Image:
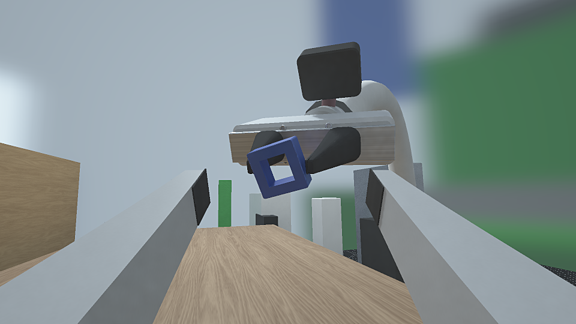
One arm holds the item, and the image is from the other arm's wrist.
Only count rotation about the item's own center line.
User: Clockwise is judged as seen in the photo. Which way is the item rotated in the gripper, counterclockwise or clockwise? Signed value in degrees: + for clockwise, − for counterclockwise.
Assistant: -15.3
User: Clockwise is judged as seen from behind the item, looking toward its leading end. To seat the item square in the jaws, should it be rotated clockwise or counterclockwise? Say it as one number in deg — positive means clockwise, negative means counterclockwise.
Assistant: -15.3
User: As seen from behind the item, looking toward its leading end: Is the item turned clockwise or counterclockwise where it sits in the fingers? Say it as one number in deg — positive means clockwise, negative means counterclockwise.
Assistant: +15.3
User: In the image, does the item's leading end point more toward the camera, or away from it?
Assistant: toward
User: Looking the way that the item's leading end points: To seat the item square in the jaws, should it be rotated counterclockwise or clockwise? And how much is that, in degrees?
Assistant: 15.3° counterclockwise
